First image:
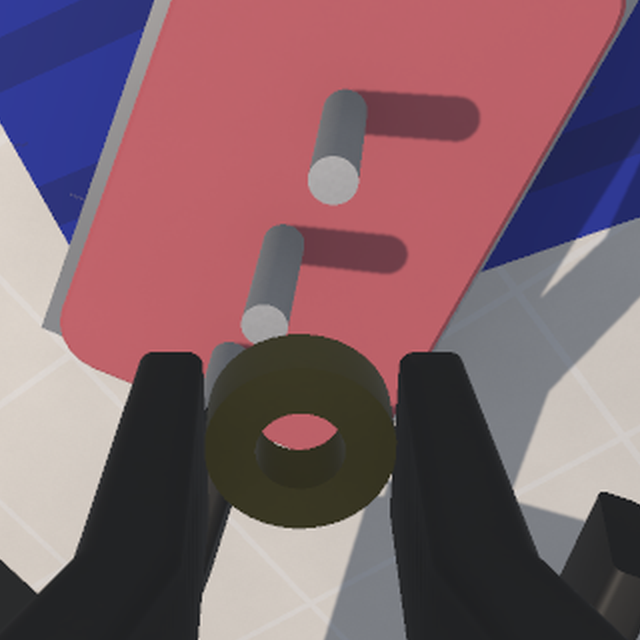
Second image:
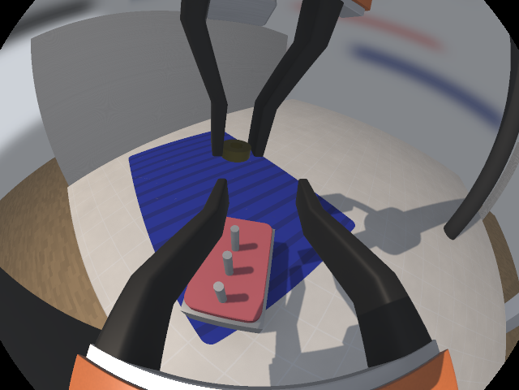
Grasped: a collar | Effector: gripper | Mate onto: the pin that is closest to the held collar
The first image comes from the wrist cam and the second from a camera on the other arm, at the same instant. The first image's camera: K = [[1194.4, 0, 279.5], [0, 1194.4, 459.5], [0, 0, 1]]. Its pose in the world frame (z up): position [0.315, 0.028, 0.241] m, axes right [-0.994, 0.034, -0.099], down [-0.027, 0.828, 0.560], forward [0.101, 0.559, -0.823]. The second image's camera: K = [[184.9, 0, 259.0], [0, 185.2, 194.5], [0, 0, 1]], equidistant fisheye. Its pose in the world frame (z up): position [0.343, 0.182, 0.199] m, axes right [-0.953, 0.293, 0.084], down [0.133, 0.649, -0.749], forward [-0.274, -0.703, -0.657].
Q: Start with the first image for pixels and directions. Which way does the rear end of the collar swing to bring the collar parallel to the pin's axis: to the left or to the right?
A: Left

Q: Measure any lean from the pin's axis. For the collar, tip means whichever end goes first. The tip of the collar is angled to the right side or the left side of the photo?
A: It is angled to the left side.

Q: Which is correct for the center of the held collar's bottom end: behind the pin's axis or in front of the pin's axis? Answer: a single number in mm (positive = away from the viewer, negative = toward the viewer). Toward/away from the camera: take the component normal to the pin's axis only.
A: -2.3

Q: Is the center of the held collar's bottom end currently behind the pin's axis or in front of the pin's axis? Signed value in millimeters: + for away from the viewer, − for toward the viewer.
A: -2.3
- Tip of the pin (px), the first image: (333,180)
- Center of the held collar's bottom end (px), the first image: (299,413)
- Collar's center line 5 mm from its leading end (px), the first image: (300,442)
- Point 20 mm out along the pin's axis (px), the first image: (323,238)
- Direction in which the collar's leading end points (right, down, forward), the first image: [0.00, -0.56, 0.83]
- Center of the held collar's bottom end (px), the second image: (235,155)
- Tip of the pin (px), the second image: (234,228)
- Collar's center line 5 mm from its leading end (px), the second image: (236,147)
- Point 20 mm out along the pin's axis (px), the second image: (234,211)
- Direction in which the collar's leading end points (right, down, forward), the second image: [-0.18, 0.76, 0.63]
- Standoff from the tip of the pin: 65.9 mm
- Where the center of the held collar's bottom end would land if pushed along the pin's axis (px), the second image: (235,226)
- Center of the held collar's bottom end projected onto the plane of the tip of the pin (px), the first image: (339,165)
